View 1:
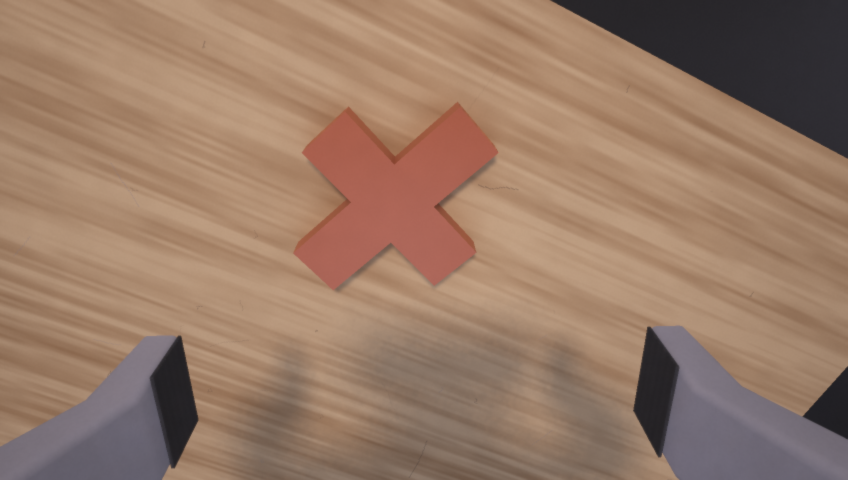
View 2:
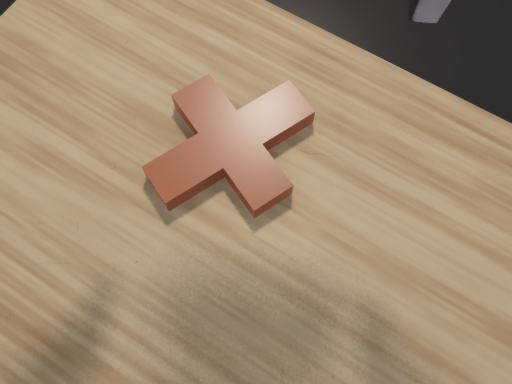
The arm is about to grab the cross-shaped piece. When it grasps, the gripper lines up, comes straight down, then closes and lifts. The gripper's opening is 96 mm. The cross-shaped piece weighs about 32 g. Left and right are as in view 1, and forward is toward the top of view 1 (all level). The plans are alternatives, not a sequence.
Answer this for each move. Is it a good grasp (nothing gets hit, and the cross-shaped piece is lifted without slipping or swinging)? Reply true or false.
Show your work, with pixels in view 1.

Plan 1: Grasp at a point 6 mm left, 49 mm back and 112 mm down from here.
Open fingertips: (286, 312) and (511, 308)
Their height above the table: 6 mm
Way in: clear.
Between the pads: nothing. They close 2 mm to the side of it.
Answer: false

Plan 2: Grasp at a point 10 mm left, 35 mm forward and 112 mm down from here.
Open fingertips: (255, 112) and (516, 110)
Their height above the table: 6 mm
Way in: clear.
The fingers overlap it by 6 mm from their tips.
They meet a corner or a slope.
That's too steep for friction to hold.
Answer: false
